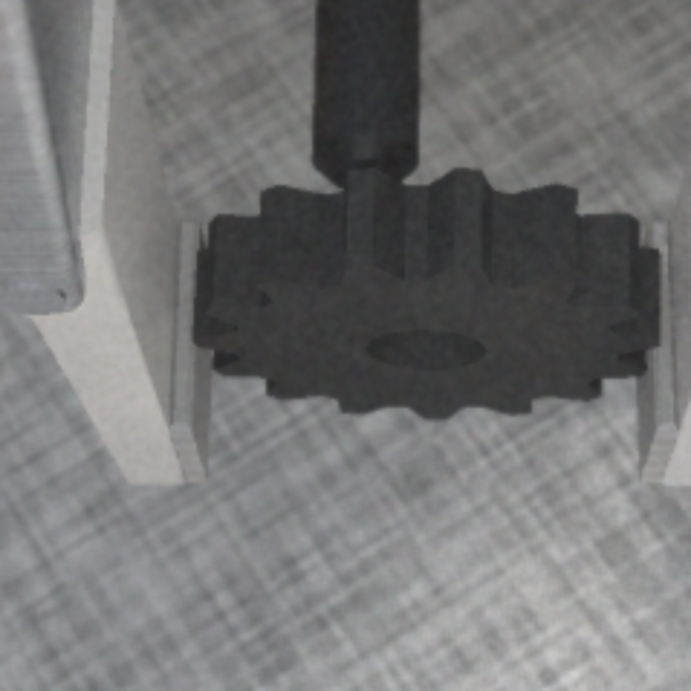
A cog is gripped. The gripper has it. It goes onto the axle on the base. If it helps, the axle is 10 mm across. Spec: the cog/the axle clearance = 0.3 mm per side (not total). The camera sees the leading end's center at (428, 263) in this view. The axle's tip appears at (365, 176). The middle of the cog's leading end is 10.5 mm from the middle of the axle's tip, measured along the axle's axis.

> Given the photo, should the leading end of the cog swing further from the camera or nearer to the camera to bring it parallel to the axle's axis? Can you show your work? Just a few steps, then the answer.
Leading end at (428, 263)
10 mm back along its center line: (425, 370)
If it were straight, that would be at (427, 367)
The difference has a component of 3.1 px further from the camera
At about 4.46 px/mm, that's 3.1 / 4.46 = 0.7 mm
Its rear end leans asin(0.7 / 10) = 4° that way, so its leading end points nearer to the camera
Final answer: Further

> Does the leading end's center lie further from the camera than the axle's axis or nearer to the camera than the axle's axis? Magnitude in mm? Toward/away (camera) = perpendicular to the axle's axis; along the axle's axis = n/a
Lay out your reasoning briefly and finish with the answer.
Leading end at (428, 263), axle at (365, 176)
Gap along the axis ≈ 10.5 mm
Pushed straight on, it lands at (429, 157)
Its miss has a component of 20.0 px nearer to the camera
Scale that way ≈ 5.32 px/mm
Offset = 20.0 / 5.32 = 3.8 mm
Final answer: Nearer, 3.8 mm

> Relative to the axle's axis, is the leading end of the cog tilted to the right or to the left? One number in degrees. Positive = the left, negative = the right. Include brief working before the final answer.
Leading end at (428, 263)
10 mm back along its center line: (425, 370)
If it were straight, that would be at (427, 367)
The difference has a component of 1.3 px to the left
At about 11.49 px/mm, that's 1.3 / 11.49 = 0.1 mm
Its rear end leans asin(0.1 / 10) = 1° that way, so its leading end points to the right
Final answer: -1
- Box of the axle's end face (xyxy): [328, 158, 401, 193]
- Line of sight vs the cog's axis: 68°
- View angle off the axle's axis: 62°
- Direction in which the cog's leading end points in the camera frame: [0.02, -0.97, 0.24]
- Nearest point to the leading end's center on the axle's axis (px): (363, 280)
